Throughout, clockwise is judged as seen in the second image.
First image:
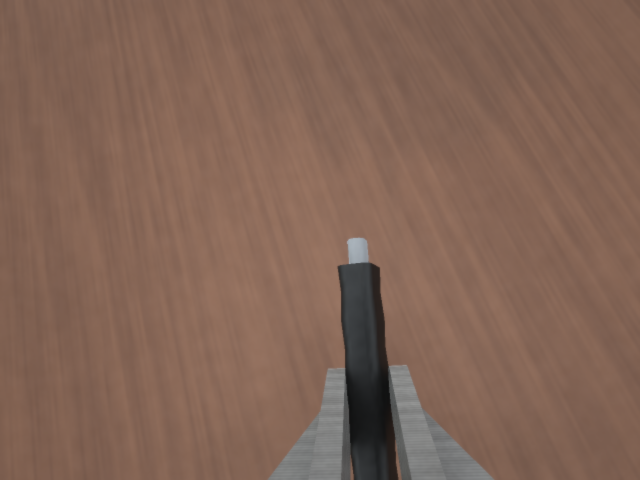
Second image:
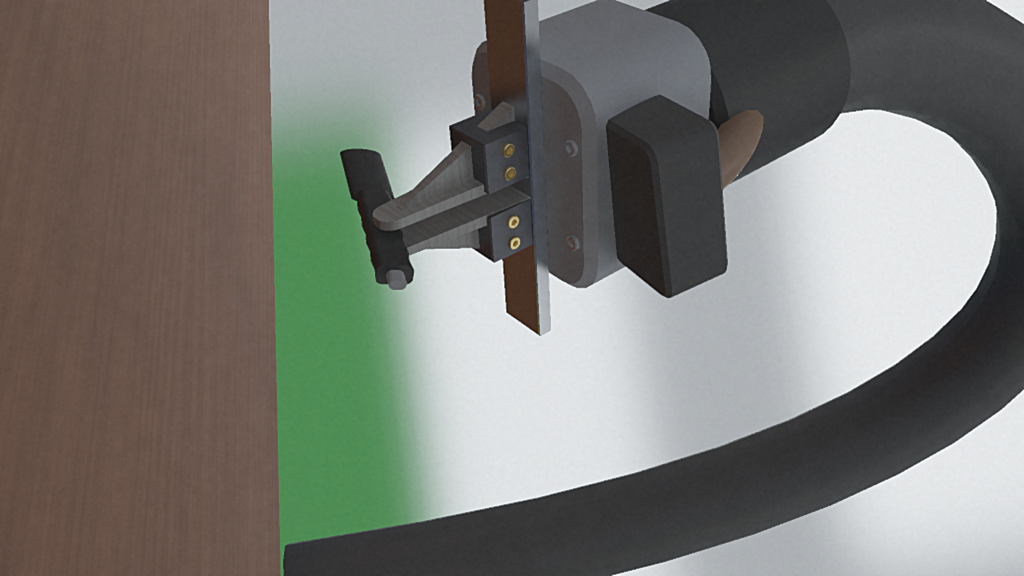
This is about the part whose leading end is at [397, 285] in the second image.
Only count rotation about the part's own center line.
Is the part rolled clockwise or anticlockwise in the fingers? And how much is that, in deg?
14 degrees clockwise
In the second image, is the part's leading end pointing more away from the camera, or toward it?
Toward
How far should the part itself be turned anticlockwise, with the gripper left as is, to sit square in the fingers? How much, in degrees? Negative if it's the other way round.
14
